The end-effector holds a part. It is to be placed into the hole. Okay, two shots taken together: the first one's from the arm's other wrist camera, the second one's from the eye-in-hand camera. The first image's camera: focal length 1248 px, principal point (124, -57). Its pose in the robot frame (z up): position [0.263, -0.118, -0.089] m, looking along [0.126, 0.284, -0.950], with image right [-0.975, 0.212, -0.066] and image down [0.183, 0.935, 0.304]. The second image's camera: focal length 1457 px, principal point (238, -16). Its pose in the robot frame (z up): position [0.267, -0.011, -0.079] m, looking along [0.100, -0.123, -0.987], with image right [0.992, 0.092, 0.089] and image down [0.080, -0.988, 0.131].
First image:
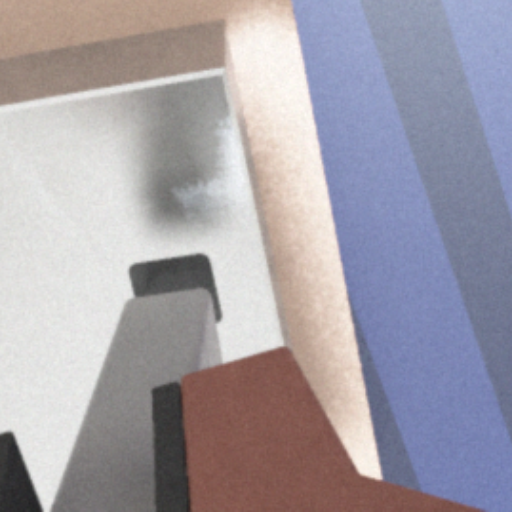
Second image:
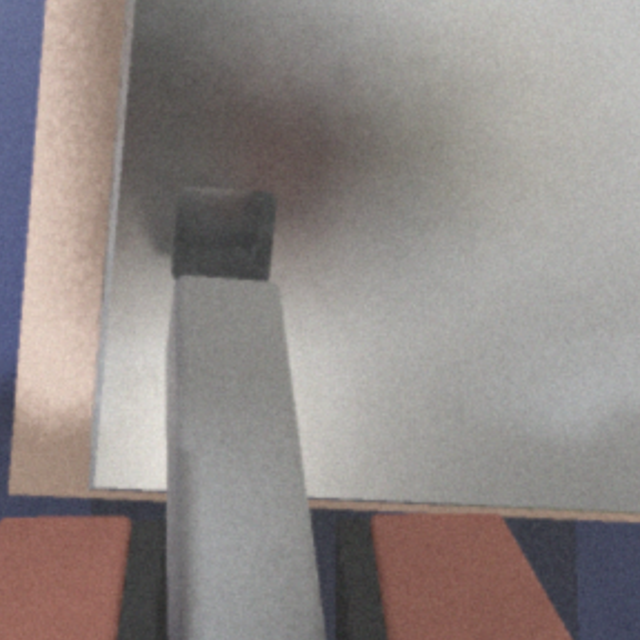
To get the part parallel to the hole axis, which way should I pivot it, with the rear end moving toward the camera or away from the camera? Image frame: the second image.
toward
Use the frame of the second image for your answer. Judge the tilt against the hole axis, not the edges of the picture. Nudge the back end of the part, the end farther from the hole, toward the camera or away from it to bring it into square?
Toward the camera
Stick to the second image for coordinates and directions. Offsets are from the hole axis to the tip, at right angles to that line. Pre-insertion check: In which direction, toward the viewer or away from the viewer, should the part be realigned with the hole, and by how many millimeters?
Toward the viewer, 3 mm
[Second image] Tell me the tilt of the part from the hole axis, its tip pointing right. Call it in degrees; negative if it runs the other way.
+5.5
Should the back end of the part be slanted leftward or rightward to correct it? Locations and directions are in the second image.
It should be slanted rightward.
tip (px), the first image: (173, 337)
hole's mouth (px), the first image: (175, 293)
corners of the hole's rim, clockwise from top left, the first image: (126, 264), (208, 251), (224, 323), (143, 335)
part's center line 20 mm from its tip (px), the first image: (153, 428)
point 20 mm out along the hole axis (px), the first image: (169, 426)
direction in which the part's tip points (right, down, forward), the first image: [0.11, -0.03, 0.99]
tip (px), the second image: (222, 322)
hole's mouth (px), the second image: (224, 237)
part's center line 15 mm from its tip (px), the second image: (231, 459)
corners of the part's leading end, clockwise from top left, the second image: (175, 274), (282, 282), (268, 369), (164, 362)
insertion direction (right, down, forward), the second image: [-0.09, -0.13, 0.99]
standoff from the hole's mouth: 12 mm
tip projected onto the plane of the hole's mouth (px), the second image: (211, 272)
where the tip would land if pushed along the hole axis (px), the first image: (176, 265)
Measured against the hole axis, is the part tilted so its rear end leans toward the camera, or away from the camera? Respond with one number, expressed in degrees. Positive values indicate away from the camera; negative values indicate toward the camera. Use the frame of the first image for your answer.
-15.9
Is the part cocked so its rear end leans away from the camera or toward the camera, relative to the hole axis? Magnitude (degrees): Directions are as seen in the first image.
toward, 15.9°
